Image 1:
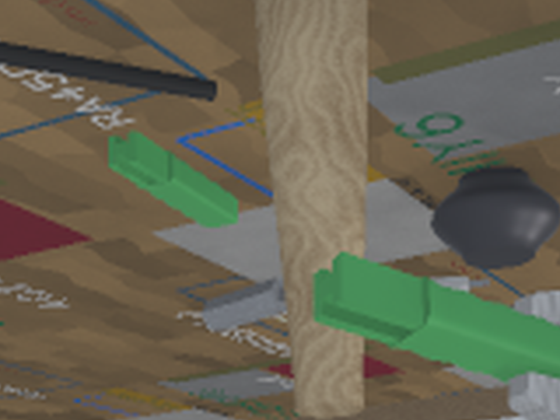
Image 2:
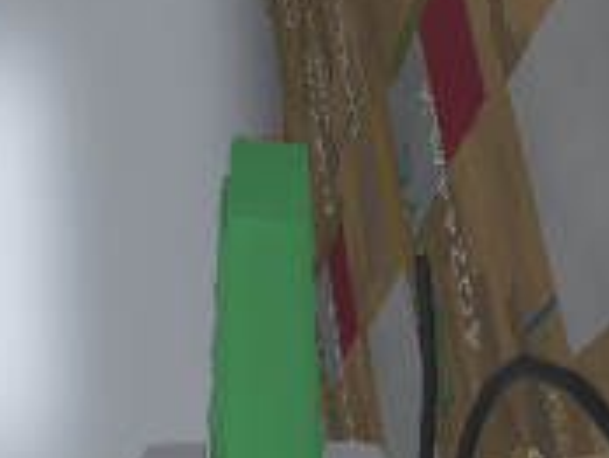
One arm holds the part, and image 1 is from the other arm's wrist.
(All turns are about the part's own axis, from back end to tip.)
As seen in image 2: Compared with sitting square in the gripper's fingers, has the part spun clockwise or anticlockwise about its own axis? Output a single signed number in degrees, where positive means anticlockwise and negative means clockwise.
-11.0

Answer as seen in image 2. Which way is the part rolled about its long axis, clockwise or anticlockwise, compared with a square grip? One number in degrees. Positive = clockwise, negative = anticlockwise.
11.0
